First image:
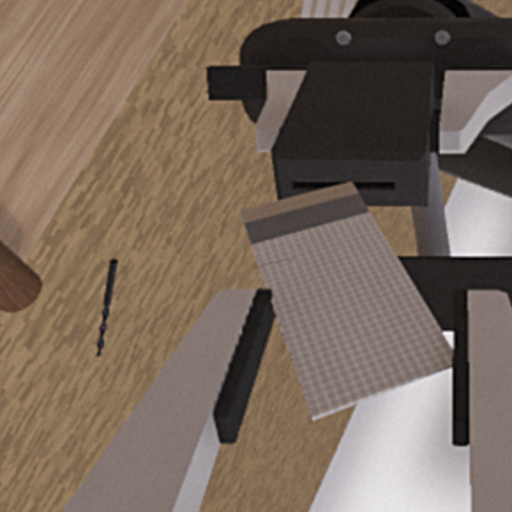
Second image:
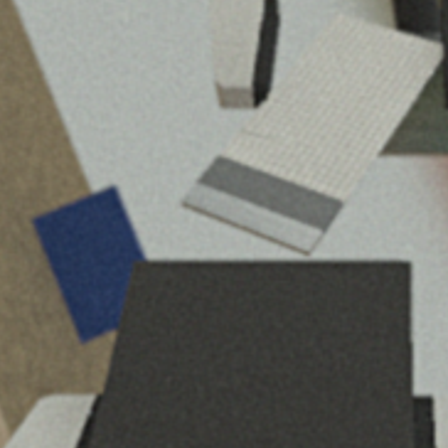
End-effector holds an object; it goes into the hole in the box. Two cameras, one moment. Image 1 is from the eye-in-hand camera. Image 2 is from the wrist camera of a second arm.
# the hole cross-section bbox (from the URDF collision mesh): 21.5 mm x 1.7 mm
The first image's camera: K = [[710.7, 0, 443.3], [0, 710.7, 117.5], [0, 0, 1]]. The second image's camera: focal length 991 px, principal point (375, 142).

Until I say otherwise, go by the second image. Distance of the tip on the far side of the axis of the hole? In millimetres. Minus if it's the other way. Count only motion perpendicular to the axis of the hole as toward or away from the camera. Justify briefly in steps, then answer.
The second image: tip at (243, 228), hole at (265, 285)
The first image: tip at (297, 197), hole at (342, 185)
Let g be the gap along the axis, d the offset away from the second image's camera, and s the offset to the right in the second image
s ≈ -3.8 mm
In the second image it looks 7.5 mm out along the axis: 0.8 g - 0.6 d - 0.01 s = 7.5
In the first image it looks -7.4 mm across the axis (right is positive): -0.45 d + 0.89 s = -7.4
Solving: g = 16.0 mm, d = 8.9 mm
Answer: +8.9

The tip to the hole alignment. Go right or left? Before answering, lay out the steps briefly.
Tip at (243, 228), hole at (265, 285)
Gap along the axis ≈ 16.1 mm
Pushed straight in, it lands at (229, 325)
Its miss has a component of 31.2 px left
Scale that way ≈ 8.14 px/mm
Offset = 31.2 / 8.14 = 3.8 mm
Answer: right

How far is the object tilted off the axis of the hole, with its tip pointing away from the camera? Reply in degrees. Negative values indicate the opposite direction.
+7

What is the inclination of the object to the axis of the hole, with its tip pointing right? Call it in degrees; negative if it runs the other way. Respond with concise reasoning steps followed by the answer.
Tip at (243, 228)
30 mm back along its center line: (344, 93)
If it were straight, that would be at (263, 85)
The difference has a component of 80.7 px right
At about 6.34 px/mm, that's 80.7 / 6.34 = 12.7 mm
Its back end leans asin(12.7 / 30) = 25° that way, so its tip points left
Answer: -25

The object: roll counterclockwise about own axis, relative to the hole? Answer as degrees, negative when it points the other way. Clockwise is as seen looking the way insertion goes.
0
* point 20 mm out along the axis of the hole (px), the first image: (327, 246)
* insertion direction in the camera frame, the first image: [0.02, -0.48, 0.88]
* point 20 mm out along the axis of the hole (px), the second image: (279, 167)
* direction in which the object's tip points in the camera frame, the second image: [-0.45, 0.65, -0.61]
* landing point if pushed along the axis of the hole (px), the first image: (313, 152)

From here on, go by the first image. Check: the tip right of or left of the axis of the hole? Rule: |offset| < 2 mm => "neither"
left
